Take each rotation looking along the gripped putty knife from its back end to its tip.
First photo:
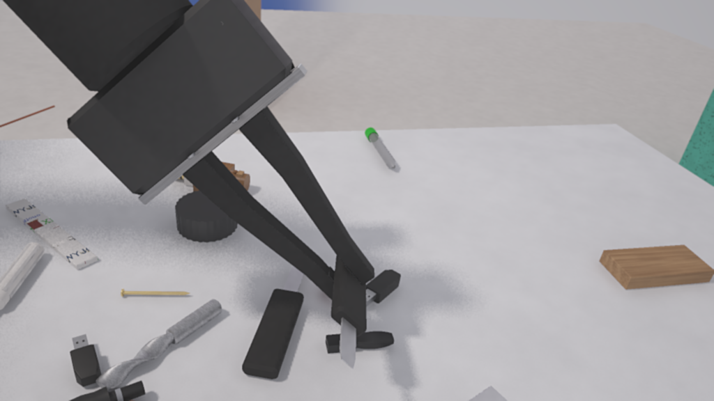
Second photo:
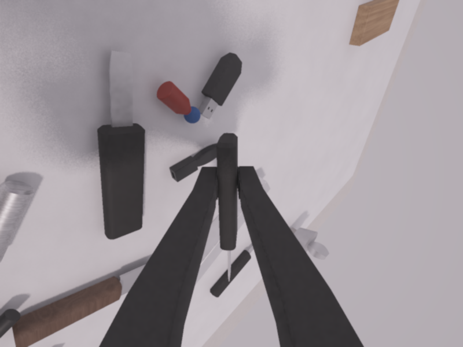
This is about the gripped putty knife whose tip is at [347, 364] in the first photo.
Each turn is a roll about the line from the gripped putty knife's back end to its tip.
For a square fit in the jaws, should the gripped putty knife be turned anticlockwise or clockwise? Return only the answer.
anticlockwise
